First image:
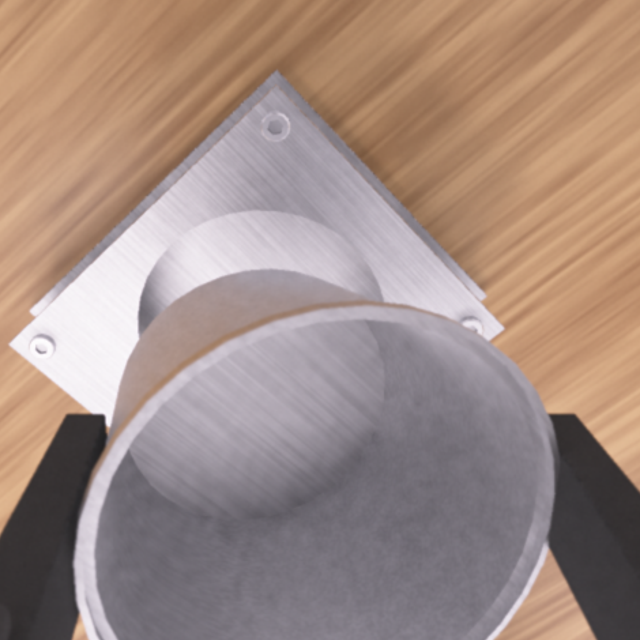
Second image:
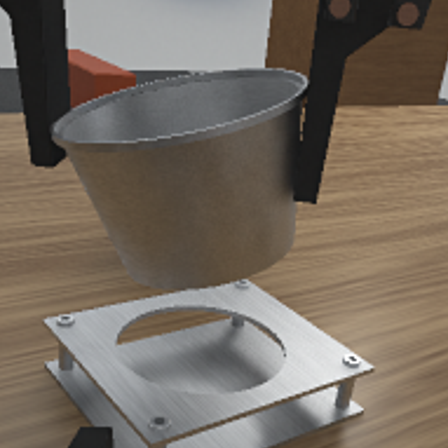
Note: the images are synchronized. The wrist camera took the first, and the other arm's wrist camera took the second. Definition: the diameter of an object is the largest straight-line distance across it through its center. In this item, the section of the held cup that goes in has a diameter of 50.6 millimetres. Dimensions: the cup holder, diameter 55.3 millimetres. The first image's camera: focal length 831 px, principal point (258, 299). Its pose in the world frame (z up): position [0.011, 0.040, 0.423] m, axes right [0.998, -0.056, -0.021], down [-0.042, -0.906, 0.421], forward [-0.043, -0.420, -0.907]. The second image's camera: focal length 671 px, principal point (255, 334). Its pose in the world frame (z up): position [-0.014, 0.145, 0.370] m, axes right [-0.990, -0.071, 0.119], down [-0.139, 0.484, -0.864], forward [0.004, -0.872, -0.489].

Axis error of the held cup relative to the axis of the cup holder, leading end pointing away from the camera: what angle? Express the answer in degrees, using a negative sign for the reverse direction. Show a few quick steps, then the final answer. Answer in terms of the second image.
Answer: If it were straight, the held cup would be seen about 68° from end-on
It's seen about 66° from end-on
Its tail end leans 68 - 66 = 2° closer to the camera, so its leading end points farther from the camera
Final answer: 2
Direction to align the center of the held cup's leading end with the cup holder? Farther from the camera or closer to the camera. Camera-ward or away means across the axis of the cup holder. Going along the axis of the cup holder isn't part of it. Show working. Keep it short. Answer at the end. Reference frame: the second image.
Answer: The second image: leading end at (209, 248), cup holder at (202, 345)
The first image: leading end at (257, 401), cup holder at (261, 329)
Let g be the gap along the axis, d the offset away from the second image's camera, and s the offset to the right in the second image
s ≈ -0.4 mm
In the second image it looks 28.9 mm out along the axis: 0.86 g + 0.51 d = 28.9
In the first image it looks 13.2 mm out along the axis: 0.45 g + 0.88 d + 0.16 s = 13.2
Solving: g = 35.4 mm, d = -3.0 mm
Final answer: Farther
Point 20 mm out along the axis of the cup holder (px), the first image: (259, 374)
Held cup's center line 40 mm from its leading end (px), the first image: (327, 531)
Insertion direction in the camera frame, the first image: [0.02, -0.42, 0.91]
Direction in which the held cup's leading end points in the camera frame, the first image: [-0.24, -0.34, 0.91]
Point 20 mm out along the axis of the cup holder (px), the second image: (207, 290)
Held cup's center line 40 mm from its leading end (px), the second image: (181, 111)
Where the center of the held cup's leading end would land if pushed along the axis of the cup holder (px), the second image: (200, 350)
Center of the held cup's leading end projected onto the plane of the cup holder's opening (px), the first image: (260, 315)
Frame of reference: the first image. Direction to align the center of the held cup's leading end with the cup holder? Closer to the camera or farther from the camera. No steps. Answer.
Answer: Farther
